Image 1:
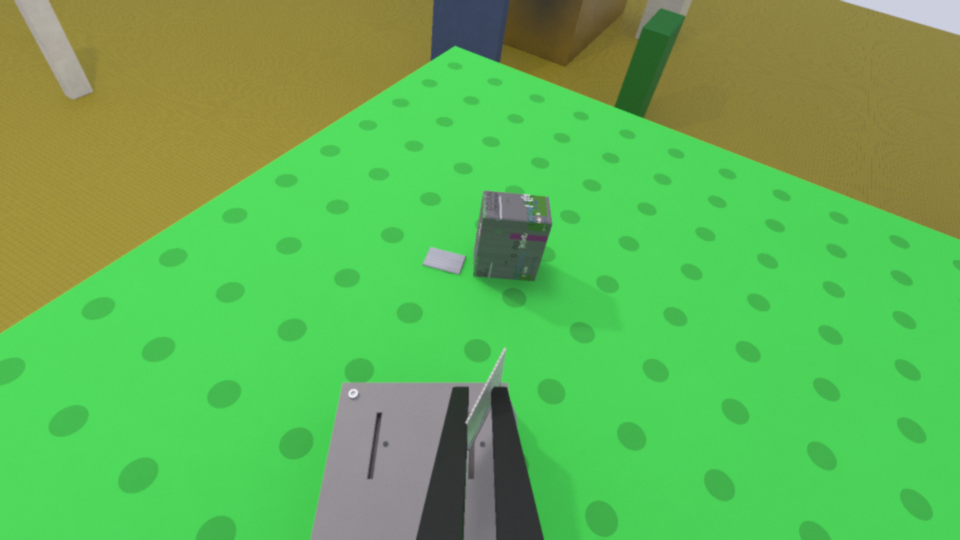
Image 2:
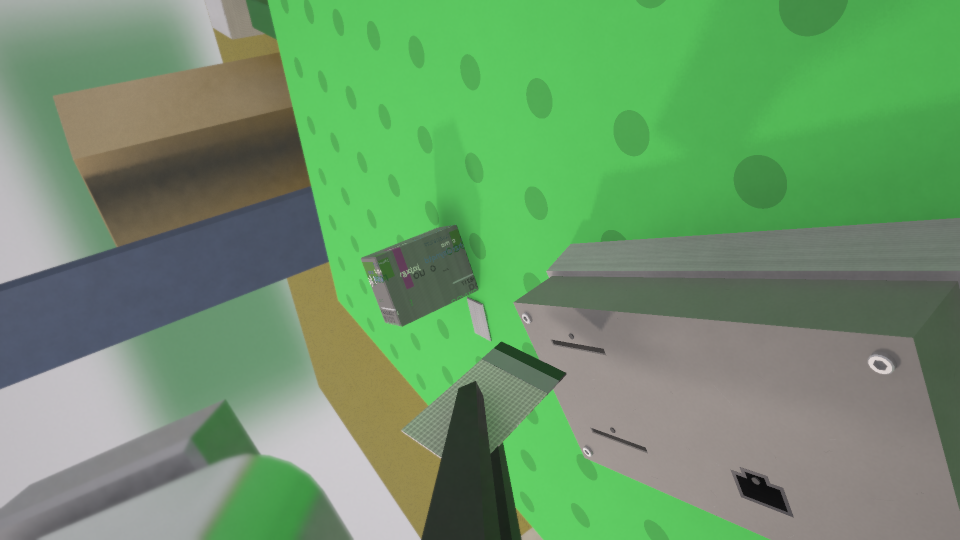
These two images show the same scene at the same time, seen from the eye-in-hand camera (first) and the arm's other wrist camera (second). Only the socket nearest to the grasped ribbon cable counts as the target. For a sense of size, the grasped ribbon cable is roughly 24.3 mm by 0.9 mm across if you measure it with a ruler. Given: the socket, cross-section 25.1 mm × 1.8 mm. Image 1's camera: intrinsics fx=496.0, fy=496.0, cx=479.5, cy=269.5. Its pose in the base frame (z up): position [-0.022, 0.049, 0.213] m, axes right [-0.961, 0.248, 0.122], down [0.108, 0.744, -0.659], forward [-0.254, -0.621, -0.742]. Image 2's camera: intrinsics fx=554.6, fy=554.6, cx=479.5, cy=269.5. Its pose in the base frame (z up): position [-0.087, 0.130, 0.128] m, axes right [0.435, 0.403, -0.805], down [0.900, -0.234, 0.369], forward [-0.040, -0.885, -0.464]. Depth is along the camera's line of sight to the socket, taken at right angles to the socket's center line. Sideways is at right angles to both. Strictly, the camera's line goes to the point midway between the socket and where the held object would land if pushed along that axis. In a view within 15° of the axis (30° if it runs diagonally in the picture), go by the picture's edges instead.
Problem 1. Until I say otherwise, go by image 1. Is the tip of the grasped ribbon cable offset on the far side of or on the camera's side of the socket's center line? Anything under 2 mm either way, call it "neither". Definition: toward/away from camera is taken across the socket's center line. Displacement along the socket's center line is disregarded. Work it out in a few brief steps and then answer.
Image 1: tip at (484, 419), socket at (471, 444)
Image 2: tip at (532, 357), socket at (576, 346)
Let g be the gap along the axis, d the offset away from image 1's camera, and s the offset to the right in image 1
s ≈ 4.6 mm
In image 1 it looks 8.3 mm out along the axis: 0.38 g + 0.92 d - 0.03 s = 8.3
In image 2 it looks 12.6 mm out along the axis: 0.87 g + 0.43 d - 0.24 s = 12.6
Solving: g = 14.1 mm, d = 3.3 mm
=> far side
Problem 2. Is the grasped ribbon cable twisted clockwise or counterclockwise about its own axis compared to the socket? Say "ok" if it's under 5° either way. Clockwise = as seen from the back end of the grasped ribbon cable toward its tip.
clockwise
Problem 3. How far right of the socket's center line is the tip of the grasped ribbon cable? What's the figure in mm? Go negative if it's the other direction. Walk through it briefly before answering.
Tip at (484, 419), socket at (471, 444)
Gap along the axis ≈ 14.1 mm
Pushed straight in, it lands at (483, 435)
Its miss has a component of 12.2 px right
Scale that way ≈ 2.65 px/mm
Offset = 12.2 / 2.65 = 4.6 mm
=> +4.6
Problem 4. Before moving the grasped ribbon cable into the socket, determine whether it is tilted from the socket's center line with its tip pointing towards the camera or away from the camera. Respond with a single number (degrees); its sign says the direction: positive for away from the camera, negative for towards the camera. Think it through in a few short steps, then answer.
Tip at (484, 419)
30 mm back along its center line: (485, 397)
If it were straight, that would be at (485, 377)
The difference has a component of 19.0 px towards the camera
At about 2.92 px/mm, that's 19.0 / 2.92 = 6.5 mm
Its back end leans asin(6.5 / 30) = 13° that way, so its tip points away from the camera
=> +13
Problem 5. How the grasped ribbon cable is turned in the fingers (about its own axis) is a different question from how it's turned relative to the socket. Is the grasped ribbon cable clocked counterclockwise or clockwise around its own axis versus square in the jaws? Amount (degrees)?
clockwise, 27°
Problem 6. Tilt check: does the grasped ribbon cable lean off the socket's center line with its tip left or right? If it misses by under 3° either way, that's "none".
none
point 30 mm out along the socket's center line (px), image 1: (470, 407)
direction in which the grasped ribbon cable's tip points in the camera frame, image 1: [-0.01, 0.49, 0.87]
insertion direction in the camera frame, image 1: [0.00, 0.66, 0.75]
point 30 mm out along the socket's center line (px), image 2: (506, 402)
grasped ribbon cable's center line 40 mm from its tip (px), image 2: (444, 442)
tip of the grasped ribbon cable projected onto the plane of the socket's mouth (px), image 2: (564, 333)
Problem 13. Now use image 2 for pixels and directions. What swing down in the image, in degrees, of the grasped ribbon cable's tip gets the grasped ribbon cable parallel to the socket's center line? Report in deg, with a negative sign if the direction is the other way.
+6
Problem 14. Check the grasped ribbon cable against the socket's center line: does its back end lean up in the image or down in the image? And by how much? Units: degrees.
down, 6°
